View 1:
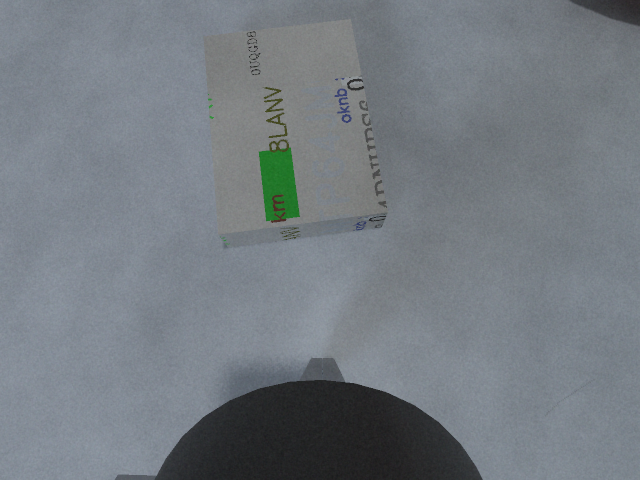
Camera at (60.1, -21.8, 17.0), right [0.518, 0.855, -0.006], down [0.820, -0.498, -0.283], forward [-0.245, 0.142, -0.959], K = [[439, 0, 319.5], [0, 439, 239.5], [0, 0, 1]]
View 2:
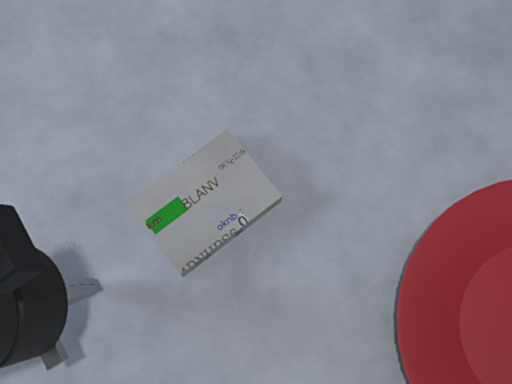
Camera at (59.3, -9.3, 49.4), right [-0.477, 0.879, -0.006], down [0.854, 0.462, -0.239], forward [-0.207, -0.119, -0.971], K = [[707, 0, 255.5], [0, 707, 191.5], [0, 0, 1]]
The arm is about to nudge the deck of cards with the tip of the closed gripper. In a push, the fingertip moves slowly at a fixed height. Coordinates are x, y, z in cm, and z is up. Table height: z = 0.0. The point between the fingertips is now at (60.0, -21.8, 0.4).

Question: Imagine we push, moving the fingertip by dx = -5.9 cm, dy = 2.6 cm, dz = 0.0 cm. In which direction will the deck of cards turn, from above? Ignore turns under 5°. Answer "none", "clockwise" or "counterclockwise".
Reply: none
